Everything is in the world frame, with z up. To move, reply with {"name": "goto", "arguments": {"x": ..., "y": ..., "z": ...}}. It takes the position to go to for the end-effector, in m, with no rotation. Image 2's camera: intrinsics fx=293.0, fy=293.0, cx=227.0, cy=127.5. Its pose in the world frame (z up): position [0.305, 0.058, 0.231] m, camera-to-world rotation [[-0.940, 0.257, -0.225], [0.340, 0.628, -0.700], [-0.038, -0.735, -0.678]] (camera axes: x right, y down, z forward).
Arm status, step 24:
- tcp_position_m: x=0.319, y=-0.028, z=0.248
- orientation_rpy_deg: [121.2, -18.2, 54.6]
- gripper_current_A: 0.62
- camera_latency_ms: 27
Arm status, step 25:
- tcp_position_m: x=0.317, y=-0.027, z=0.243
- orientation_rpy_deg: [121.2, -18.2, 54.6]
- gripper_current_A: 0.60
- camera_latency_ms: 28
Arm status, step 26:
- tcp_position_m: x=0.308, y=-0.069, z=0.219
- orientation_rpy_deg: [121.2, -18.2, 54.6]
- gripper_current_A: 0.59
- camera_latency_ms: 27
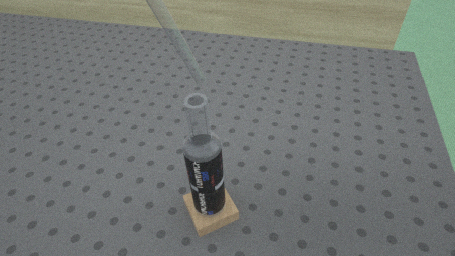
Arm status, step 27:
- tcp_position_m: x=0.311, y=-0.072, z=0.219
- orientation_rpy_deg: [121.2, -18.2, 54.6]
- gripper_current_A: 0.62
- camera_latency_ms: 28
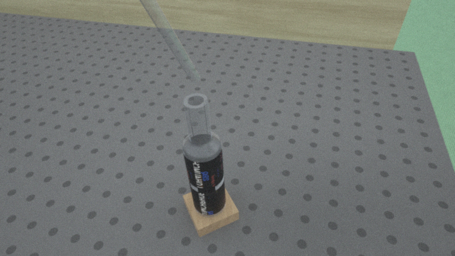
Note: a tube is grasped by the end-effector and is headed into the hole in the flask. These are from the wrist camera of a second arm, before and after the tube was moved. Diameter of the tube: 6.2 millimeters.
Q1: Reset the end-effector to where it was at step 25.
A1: {"name": "goto", "arguments": {"x": 0.317, "y": -0.027, "z": 0.243}}
